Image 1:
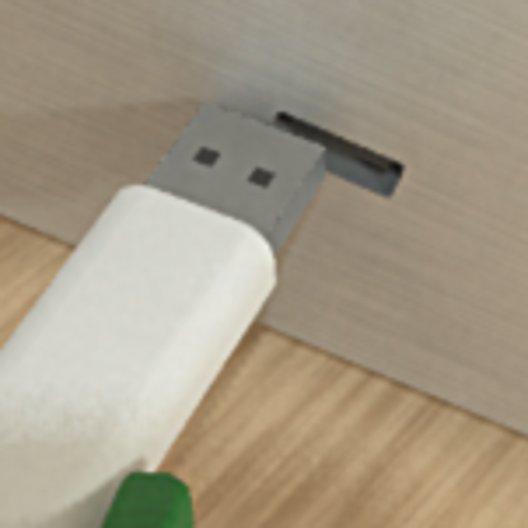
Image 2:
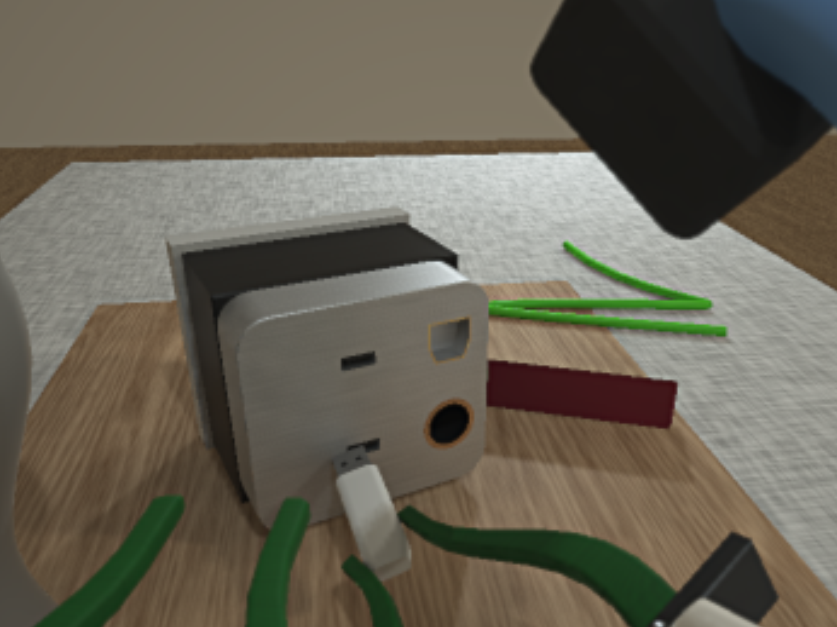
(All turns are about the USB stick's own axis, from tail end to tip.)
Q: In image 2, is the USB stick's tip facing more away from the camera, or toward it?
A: away
